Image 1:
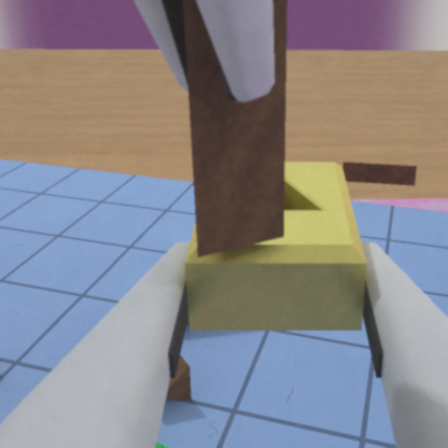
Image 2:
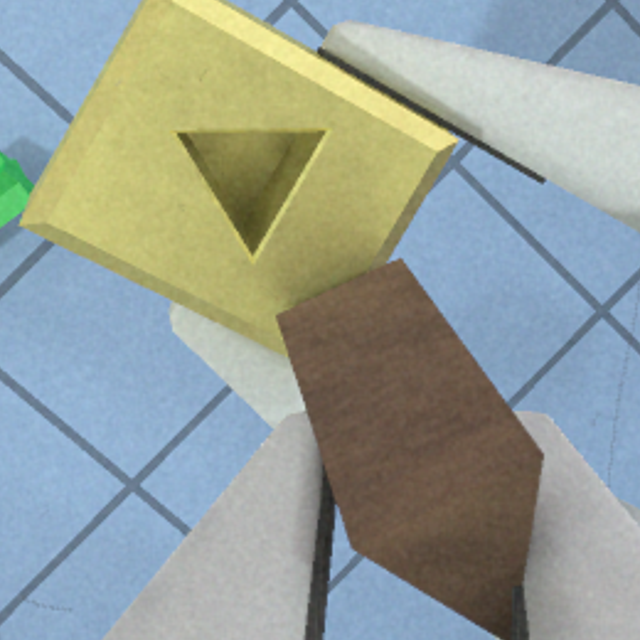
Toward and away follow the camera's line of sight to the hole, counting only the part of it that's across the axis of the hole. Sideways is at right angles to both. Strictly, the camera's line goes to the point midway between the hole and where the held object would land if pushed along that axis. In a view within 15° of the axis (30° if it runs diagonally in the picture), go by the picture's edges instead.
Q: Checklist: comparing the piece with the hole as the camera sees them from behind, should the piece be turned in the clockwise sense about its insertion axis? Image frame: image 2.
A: Yes

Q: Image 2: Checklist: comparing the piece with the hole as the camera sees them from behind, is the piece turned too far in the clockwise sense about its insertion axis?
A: No

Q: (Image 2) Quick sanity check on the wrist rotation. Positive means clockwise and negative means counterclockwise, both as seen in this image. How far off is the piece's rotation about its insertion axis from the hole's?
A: -23.1°

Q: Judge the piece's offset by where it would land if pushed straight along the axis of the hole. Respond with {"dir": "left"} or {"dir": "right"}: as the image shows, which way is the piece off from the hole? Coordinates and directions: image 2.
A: {"dir": "right"}

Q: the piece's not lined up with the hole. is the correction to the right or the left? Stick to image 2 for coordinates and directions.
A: to the left

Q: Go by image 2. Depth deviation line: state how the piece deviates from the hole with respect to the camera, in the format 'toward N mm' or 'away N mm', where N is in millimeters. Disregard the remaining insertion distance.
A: away 20.2 mm

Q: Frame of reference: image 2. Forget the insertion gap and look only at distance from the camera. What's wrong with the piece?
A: Too far from the camera.
